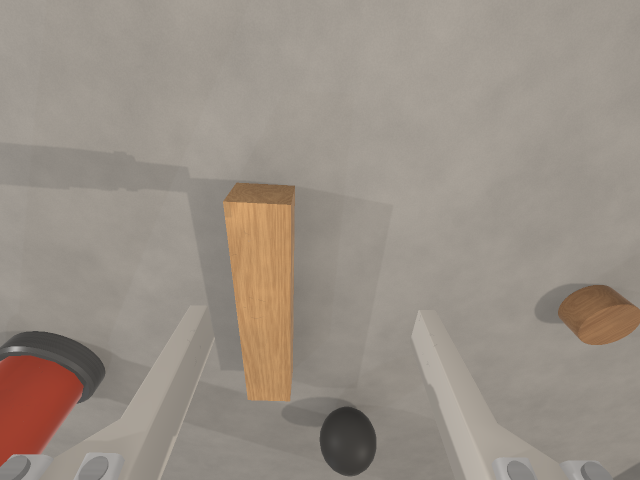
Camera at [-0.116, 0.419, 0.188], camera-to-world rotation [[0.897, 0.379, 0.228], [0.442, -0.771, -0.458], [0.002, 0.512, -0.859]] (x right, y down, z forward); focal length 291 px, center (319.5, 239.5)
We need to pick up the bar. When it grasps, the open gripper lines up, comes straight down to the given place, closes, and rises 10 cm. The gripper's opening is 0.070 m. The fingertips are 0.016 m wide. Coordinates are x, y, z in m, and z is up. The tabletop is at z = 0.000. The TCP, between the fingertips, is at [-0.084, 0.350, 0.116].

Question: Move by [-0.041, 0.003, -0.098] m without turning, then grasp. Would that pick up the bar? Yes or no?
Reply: No

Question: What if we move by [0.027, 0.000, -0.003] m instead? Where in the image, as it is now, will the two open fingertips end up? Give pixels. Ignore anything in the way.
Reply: [286, 339] and [470, 342]

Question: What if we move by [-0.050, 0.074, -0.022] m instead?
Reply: [124, 9] and [400, 19]

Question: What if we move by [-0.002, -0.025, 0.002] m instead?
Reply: [186, 366] and [371, 369]
